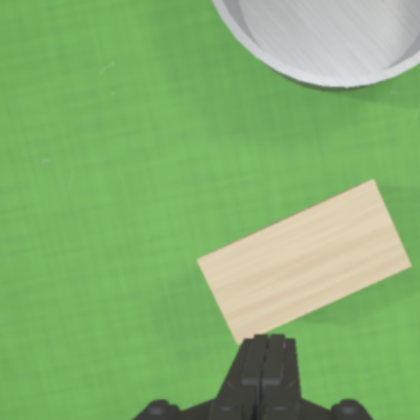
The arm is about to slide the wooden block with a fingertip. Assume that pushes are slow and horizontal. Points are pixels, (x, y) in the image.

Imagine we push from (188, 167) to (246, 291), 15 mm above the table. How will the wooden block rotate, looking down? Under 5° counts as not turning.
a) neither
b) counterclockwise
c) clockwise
b
